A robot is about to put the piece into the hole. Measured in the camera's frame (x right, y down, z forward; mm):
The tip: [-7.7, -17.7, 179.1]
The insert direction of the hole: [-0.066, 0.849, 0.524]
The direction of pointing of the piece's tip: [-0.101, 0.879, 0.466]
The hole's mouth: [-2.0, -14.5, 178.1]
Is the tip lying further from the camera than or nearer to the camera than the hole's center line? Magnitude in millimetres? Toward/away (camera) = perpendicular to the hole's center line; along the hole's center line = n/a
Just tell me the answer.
2.6 mm further

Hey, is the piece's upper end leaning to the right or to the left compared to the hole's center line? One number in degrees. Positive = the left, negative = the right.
-2.0

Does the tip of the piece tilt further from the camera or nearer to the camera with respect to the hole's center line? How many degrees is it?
3.7° nearer

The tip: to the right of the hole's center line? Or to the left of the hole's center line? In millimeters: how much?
5.9 mm left
